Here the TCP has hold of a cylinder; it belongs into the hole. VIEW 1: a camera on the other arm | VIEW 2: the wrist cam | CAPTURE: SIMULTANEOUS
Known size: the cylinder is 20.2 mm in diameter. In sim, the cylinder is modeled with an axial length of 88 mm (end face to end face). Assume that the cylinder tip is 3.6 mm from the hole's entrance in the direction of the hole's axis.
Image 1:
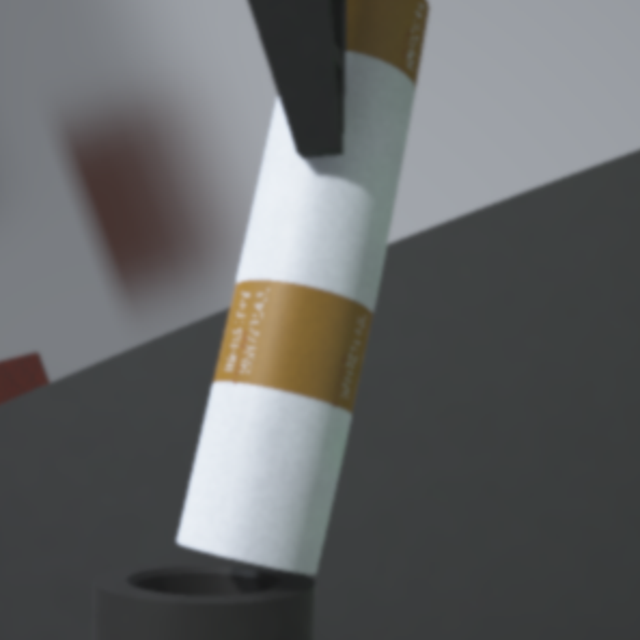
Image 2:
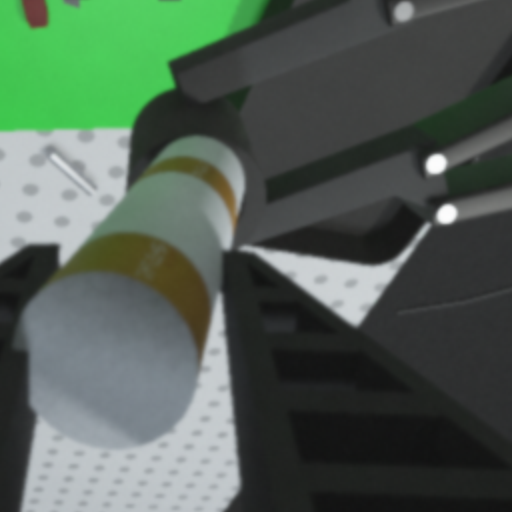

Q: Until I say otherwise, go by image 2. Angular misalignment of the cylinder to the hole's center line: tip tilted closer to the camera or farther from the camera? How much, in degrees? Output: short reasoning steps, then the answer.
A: Tip at (197, 181)
50 mm back along its center line: (161, 252)
If it were straight, that would be at (215, 306)
The difference has a component of 55.5 px closer to the camera
At about 5.62 px/mm, that's 55.5 / 5.62 = 9.9 mm
Its back end leans asin(9.9 / 50) = 11° that way, so its tip points farther from the camera
Final answer: 11° farther
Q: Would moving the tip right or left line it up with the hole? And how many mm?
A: 1.1 mm left
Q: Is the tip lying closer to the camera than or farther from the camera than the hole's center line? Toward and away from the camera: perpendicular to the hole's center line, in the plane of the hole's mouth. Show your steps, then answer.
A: Image 2: tip at (197, 181), hole at (195, 201)
Image 1: tip at (246, 558), hole at (204, 580)
Let g be the gap along the axis, d the offset away from image 2's camera, and s the offset to the right in image 2
s ≈ 1.1 mm
In image 2 it looks -4.1 mm out along the axis: 0.42 g + 0.91 d - 0.01 s = -4.1
In image 1 it looks 3.1 mm out along the axis: 0.98 g + 0.03 d - 0.19 s = 3.1
Solving: g = 3.6 mm, d = -6.1 mm
Final answer: closer
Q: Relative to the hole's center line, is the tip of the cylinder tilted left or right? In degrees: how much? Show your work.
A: Tip at (197, 181)
50 mm back along its center line: (161, 252)
If it were straight, that would be at (215, 306)
The difference has a component of 46.1 px left
At about 6.43 px/mm, that's 46.1 / 6.43 = 7.2 mm
Its back end leans asin(7.2 / 50) = 8° that way, so its tip points right
Final answer: 8° right
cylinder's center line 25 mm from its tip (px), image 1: (285, 386)
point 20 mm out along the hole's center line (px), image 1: (205, 440)
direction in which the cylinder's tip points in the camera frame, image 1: [-0.22, 0.97, 0.01]
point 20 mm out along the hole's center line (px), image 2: (200, 242)
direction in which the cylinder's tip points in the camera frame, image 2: [0.19, -0.18, 0.96]
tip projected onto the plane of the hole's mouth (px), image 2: (196, 175)
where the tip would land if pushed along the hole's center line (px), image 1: (246, 583)
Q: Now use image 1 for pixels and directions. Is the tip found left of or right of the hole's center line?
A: right
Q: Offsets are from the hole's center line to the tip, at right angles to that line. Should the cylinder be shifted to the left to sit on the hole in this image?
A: Yes
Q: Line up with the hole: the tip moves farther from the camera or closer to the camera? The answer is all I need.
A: farther
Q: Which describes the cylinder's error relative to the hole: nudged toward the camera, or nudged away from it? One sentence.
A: It's nudged toward the camera.
